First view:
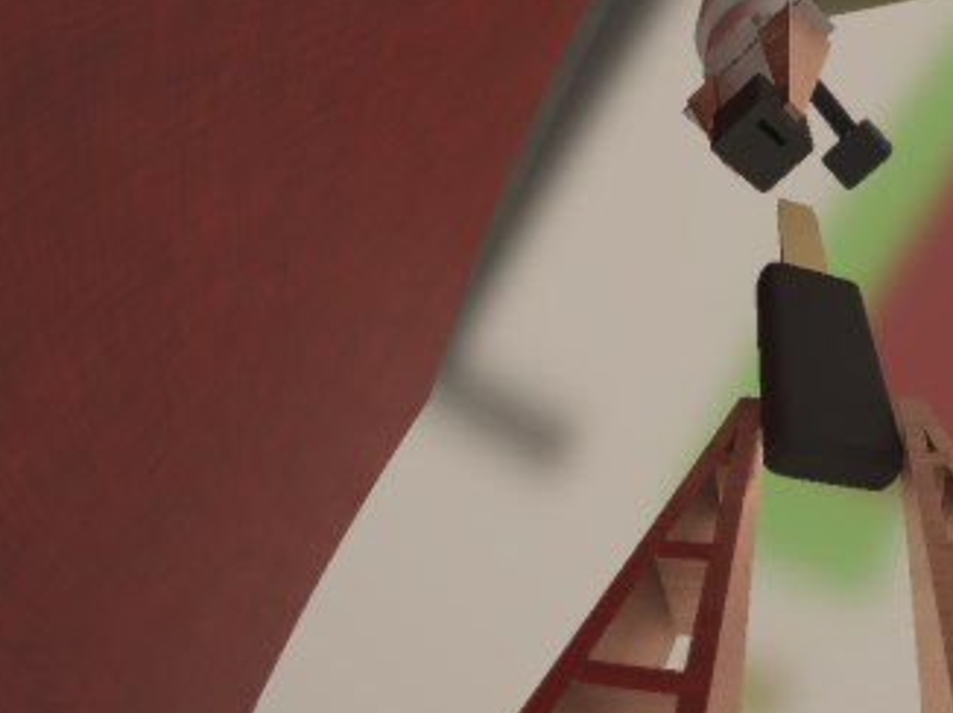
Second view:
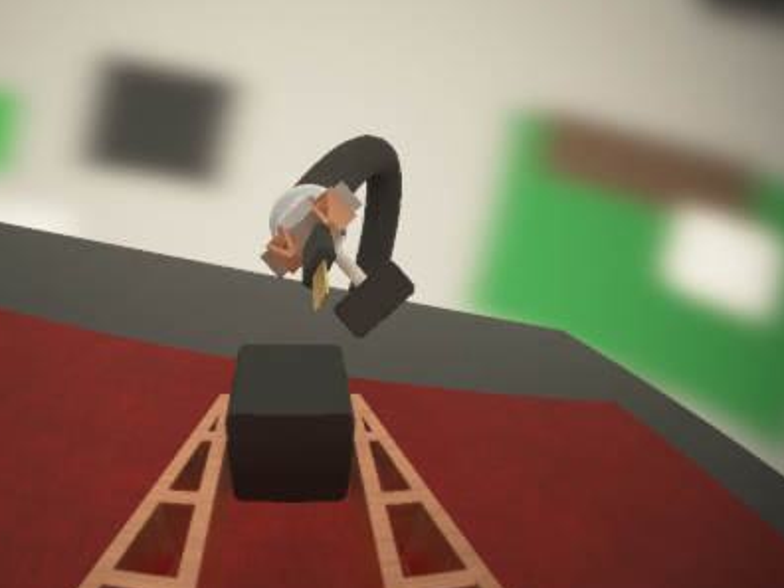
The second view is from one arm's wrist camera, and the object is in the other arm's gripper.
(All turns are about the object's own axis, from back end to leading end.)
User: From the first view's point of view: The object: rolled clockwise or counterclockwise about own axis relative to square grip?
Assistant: Clockwise

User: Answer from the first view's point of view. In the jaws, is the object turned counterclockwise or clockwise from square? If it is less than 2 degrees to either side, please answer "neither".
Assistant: Clockwise

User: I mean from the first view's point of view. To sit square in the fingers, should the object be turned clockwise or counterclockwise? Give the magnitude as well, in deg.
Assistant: Counterclockwise, 21.3 degrees

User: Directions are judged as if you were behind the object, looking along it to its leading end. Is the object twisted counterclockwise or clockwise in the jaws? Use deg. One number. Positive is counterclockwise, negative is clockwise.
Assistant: -21.3
